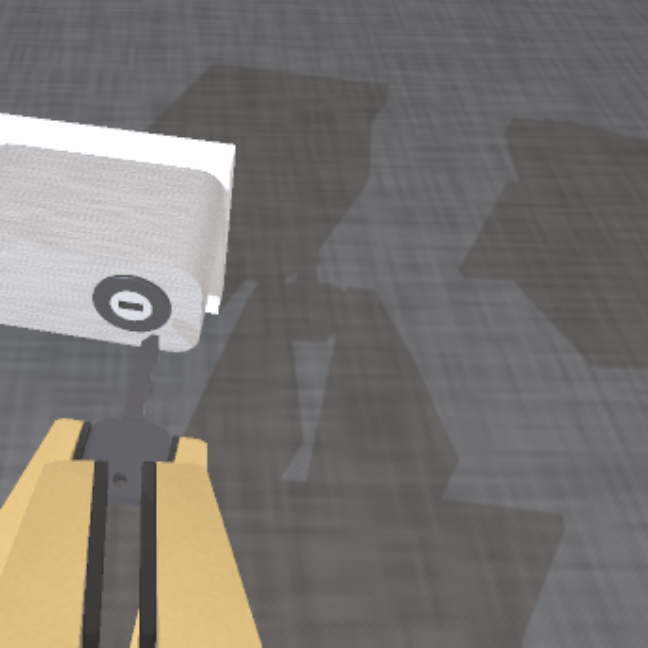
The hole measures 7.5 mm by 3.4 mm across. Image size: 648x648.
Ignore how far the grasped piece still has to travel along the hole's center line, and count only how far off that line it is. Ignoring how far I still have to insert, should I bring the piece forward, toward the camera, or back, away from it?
I should bring it back.
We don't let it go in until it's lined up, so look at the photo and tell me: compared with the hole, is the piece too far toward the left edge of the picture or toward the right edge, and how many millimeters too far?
Toward the right edge, 9 mm
